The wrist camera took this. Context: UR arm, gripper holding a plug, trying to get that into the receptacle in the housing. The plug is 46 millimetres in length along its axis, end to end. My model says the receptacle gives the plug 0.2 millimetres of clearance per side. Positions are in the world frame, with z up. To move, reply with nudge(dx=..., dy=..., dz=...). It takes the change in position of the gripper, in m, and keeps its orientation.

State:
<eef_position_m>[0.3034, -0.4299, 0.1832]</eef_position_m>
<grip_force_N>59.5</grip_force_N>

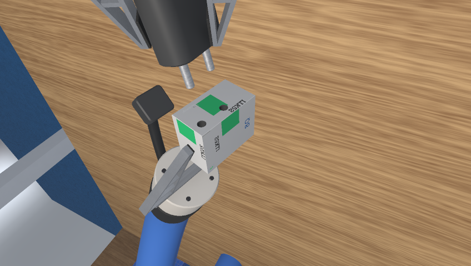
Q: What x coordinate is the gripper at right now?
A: 0.3034
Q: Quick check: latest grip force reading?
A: 59.5 N
